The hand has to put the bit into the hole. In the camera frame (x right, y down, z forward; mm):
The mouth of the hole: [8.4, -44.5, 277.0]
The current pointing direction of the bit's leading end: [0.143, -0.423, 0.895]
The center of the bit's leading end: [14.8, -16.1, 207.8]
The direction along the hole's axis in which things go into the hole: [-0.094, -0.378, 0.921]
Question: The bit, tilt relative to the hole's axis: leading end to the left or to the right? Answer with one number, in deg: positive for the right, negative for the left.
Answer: 14
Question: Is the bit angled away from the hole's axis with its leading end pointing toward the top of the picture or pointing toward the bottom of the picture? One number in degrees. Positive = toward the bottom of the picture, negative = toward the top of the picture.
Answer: -3
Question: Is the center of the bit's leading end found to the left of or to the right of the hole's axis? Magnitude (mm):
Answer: left, 1 mm
